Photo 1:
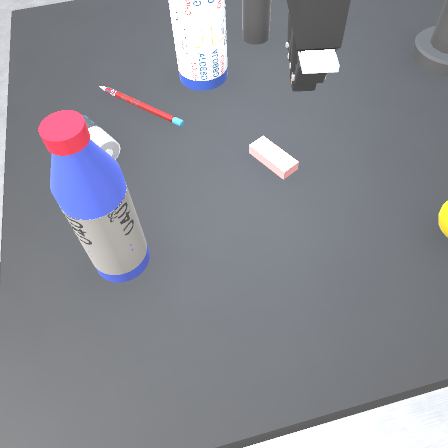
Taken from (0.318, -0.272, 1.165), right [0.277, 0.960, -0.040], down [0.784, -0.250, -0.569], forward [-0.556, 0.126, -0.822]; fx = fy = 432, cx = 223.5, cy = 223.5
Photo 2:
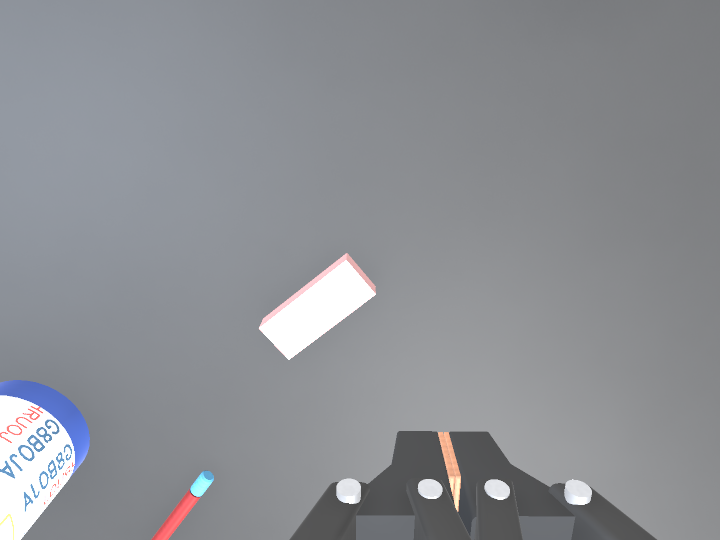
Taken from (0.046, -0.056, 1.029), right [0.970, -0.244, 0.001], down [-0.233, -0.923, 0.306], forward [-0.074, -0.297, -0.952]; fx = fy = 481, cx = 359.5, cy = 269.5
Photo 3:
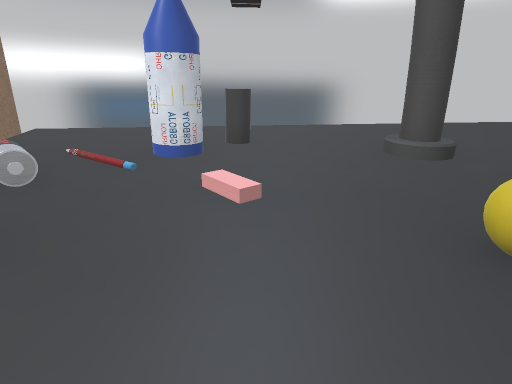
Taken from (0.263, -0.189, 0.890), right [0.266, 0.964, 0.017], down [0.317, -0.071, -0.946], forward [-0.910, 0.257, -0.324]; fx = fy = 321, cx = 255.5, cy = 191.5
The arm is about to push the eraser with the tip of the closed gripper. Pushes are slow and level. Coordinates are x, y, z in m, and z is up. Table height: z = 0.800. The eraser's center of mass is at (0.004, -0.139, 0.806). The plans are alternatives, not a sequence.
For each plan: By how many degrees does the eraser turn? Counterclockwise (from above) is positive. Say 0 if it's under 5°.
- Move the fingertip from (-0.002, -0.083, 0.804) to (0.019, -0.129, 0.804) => -35
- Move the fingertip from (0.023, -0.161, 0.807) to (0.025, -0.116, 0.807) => 47
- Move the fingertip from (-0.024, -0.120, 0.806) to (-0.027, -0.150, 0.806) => 31
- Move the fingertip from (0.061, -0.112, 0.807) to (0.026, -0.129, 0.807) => 0
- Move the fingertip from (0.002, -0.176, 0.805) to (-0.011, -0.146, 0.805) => -38
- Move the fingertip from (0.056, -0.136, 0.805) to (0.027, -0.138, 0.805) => 0
